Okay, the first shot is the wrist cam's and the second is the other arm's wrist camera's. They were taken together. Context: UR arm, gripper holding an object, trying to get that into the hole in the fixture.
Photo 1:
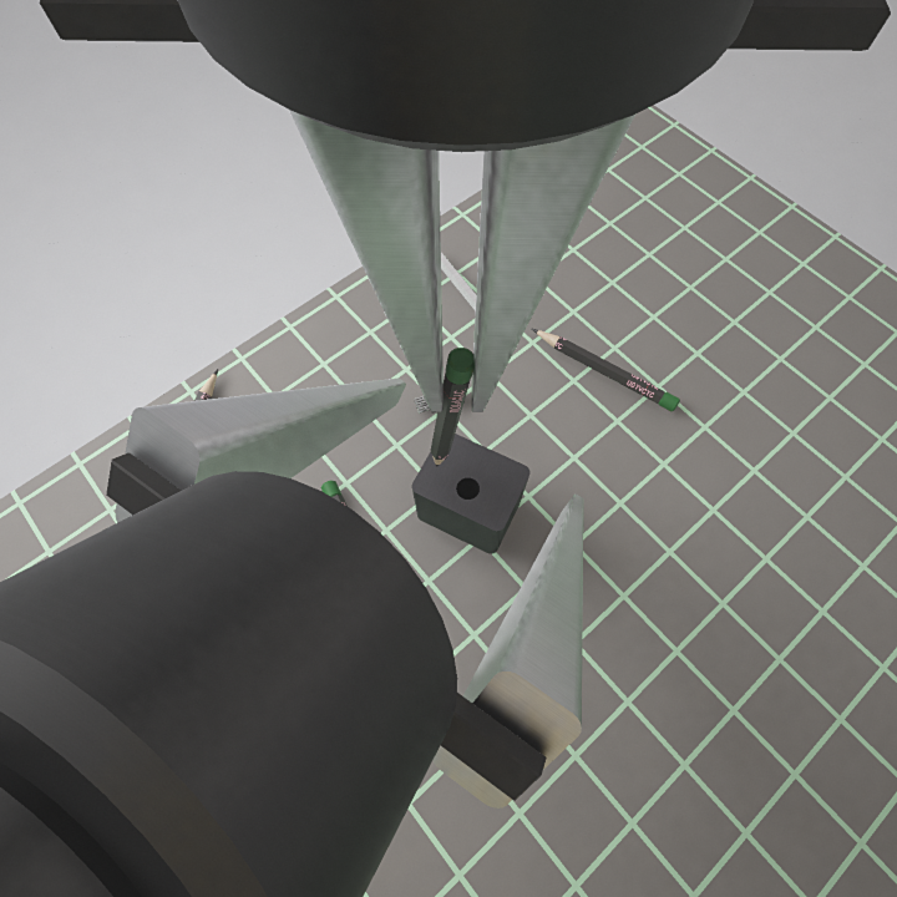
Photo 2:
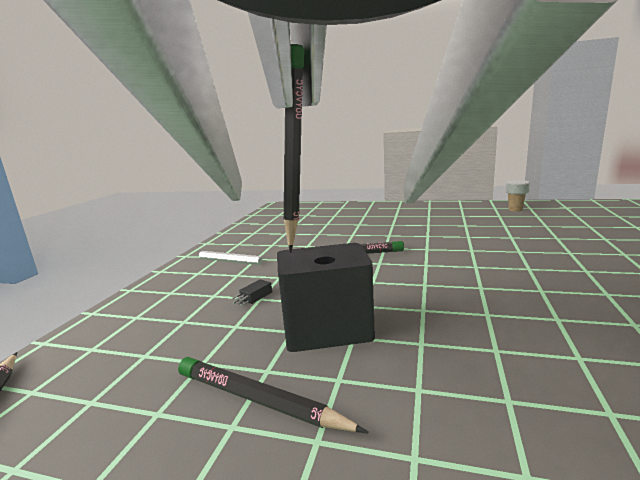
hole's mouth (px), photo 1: (468, 488)
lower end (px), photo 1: (436, 465)
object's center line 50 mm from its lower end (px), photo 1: (446, 423)
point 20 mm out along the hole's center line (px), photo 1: (469, 473)
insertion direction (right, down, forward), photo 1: [0.00, 0.38, 0.93]
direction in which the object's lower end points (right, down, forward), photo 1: [-0.11, 0.34, 0.94]
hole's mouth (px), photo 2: (324, 260)
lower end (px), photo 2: (290, 252)
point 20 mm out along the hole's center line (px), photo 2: (322, 224)
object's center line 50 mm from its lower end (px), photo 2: (292, 157)
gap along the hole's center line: 5.8 mm
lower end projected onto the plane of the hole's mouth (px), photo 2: (291, 262)
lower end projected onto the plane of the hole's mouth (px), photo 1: (437, 470)

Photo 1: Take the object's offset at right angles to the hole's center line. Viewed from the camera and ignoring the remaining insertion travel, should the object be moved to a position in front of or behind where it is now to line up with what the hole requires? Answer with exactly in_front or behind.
in_front

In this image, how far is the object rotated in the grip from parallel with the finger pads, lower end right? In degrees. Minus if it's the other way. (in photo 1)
-6

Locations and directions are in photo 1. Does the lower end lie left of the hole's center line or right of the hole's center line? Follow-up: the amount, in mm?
left, 15.0 mm

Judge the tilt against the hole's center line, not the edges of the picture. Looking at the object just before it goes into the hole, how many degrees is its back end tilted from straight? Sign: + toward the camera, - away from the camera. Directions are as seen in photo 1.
+3°

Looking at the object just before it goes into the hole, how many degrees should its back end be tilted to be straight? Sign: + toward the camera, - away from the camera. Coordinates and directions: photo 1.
-3°
